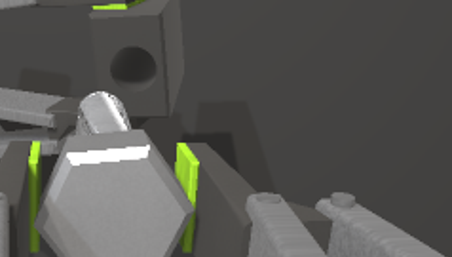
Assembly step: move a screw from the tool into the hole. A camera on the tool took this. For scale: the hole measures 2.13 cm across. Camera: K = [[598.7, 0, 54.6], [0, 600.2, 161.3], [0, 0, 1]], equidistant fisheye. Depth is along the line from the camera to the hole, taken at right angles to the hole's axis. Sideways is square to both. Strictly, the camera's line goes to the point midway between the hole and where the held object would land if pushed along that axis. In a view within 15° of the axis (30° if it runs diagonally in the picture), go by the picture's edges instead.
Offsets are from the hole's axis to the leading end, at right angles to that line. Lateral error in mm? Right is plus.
-2 mm

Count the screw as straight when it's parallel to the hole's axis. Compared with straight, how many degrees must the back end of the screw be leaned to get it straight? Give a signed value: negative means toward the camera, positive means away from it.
+15.2°

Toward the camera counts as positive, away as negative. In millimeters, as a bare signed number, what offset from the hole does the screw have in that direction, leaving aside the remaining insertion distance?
-14

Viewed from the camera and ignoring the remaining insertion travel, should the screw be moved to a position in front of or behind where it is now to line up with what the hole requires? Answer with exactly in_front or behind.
in_front

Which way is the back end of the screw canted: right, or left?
It's canted right.

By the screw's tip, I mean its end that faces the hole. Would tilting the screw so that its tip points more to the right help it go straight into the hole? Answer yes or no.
yes
